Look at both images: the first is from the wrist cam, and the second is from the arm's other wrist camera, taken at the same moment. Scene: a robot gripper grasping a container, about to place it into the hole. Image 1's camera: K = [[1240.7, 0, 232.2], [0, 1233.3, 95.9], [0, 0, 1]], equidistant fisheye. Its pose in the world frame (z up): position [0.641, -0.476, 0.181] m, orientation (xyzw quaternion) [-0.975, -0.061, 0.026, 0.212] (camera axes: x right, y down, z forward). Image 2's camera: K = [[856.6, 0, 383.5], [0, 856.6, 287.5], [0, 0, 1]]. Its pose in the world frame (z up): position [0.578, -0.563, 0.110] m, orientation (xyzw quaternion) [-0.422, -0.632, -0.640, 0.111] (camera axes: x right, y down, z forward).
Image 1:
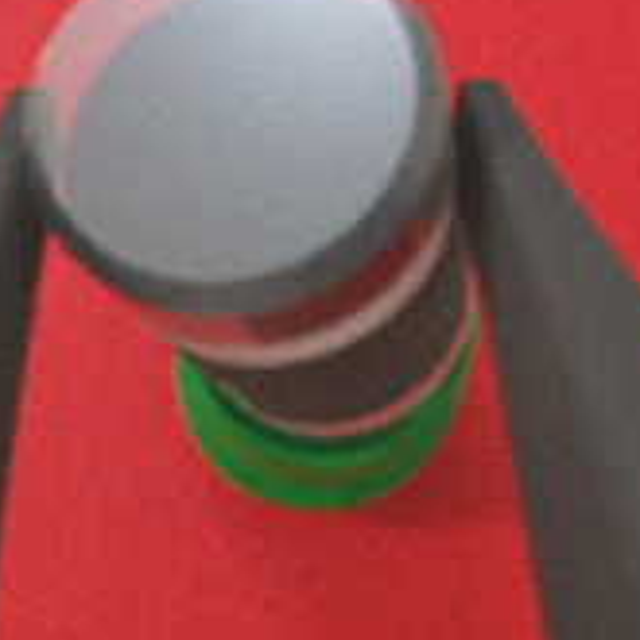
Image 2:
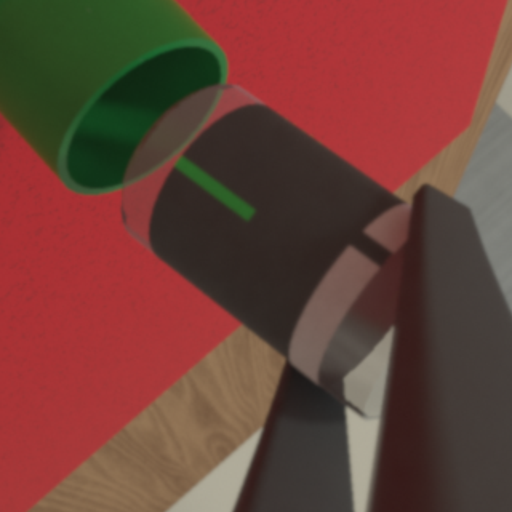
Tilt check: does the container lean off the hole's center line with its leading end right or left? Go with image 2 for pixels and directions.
Left

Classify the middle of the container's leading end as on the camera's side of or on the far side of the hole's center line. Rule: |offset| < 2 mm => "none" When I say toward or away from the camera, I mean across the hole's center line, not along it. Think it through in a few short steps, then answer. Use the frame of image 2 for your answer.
Image 2: leading end at [183, 159], hole at [147, 120]
Image 1: leading end at [331, 298], hole at [327, 319]
Let g be the gap along the axis, d the offset away from image 2's camera, and s the offset to the right in image 2
s ≈ 0.0 mm
In image 2 it looks 8.7 mm out along the axis: 0.89 g + 0.46 d = 8.7
In image 1 it looks 2.4 mm out along the axis: 0.25 g + 0.89 d + 0.38 s = 2.4
Solving: g = 9.8 mm, d = -0.1 mm
So: none

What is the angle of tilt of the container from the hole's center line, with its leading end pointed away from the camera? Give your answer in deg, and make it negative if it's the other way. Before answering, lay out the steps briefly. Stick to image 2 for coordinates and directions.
If it were straight, the container would be seen about 66° from end-on
It's seen about 60° from end-on
Its rear end leans 66 - 60 = 6° towards the camera, so its leading end points away from the camera
So: 6

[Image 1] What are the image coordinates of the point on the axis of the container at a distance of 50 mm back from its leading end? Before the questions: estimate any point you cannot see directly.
[235, 122]

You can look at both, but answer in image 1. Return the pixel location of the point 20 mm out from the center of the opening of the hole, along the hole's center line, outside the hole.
[336, 272]

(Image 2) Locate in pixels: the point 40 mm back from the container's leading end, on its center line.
[362, 292]

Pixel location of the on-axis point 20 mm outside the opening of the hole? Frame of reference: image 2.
[222, 200]

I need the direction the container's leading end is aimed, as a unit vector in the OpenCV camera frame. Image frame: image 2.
[-0.78, -0.57, 0.24]

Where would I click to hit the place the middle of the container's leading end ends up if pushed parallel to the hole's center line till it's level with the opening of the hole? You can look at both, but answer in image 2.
[147, 120]

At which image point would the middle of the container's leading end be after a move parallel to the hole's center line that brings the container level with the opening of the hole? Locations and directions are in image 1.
[327, 320]

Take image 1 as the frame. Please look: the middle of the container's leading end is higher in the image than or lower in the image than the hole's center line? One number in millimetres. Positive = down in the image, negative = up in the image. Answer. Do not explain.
0.1

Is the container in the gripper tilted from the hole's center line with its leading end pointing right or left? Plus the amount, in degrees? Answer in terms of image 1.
Right, 11 deg
